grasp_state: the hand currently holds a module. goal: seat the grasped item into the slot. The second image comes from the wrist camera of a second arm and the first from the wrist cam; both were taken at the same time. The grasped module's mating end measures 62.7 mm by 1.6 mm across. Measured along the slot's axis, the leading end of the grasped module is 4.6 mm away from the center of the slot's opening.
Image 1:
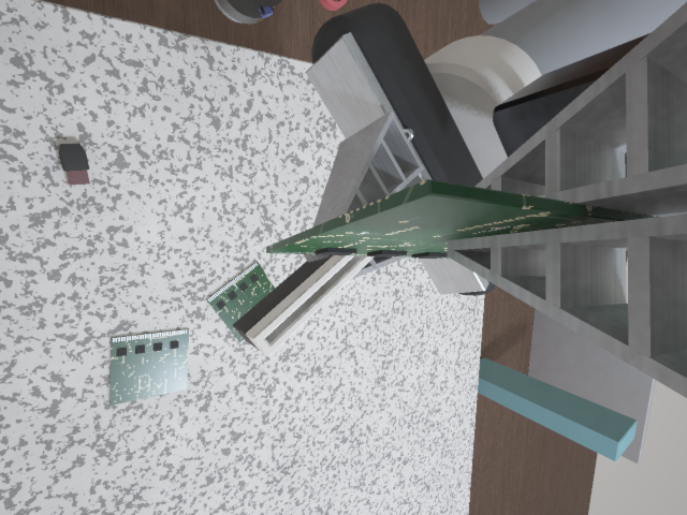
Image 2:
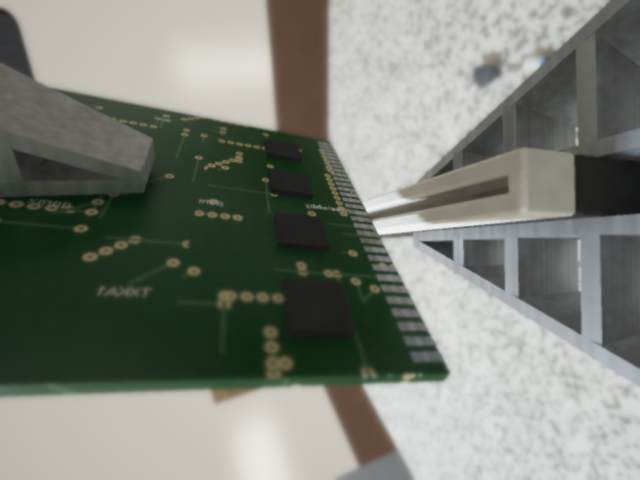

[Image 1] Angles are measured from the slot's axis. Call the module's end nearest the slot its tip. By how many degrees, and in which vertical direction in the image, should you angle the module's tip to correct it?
4° up
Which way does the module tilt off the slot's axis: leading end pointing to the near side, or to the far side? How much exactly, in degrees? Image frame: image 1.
3 degrees to the far side
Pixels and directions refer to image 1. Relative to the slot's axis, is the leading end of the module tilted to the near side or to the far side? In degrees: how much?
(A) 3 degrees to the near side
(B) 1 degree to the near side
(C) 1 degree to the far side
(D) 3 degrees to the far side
D
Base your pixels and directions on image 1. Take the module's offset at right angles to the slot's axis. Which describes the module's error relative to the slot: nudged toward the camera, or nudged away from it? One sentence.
It's nudged away from the camera.
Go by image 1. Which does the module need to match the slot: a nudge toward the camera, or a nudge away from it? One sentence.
It needs a nudge toward the camera.
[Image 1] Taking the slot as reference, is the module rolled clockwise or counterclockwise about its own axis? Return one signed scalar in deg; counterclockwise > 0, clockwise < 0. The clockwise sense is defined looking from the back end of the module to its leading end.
-40
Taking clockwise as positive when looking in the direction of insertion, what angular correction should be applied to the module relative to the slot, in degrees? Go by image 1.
-40°
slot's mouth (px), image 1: (350, 264)
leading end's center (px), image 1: (374, 254)
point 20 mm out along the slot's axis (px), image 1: (393, 264)
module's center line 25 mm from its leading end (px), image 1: (432, 244)
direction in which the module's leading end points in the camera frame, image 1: [-0.45, 0.08, 0.89]
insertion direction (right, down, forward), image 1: [-0.50, 0.02, 0.87]
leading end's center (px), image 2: (365, 213)
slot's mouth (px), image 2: (373, 213)
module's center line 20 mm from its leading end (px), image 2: (252, 199)
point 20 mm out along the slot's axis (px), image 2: (273, 209)
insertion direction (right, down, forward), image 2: [0.95, 0.01, 0.30]
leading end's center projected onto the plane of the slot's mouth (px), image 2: (388, 214)
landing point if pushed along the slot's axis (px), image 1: (365, 254)
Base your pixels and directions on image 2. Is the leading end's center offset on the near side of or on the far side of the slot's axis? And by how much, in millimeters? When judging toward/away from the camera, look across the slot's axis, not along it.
6 mm to the near side
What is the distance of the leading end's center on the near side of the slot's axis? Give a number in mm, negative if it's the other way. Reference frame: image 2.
6
